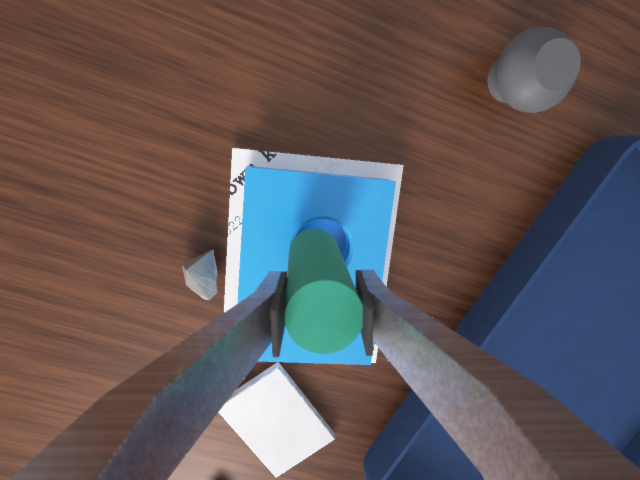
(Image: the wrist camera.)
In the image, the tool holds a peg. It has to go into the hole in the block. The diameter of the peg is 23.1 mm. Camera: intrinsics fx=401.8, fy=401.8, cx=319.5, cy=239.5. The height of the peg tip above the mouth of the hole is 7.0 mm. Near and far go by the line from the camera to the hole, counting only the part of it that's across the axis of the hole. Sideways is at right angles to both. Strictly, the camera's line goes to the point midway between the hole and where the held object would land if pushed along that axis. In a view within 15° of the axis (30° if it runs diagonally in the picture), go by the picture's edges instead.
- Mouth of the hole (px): (322, 248)
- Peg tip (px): (313, 253)
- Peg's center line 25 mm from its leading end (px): (316, 269)
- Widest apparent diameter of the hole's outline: 58 px
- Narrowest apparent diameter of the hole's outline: 56 px
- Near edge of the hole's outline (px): (310, 222)
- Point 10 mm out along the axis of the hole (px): (324, 253)
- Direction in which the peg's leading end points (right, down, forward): [-0.06, -0.24, 0.97]
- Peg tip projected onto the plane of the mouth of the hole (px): (312, 249)
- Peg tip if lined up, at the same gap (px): (323, 252)
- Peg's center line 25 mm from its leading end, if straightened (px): (320, 268)
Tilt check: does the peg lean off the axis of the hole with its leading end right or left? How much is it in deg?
3° right
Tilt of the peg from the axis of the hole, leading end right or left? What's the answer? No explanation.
Right
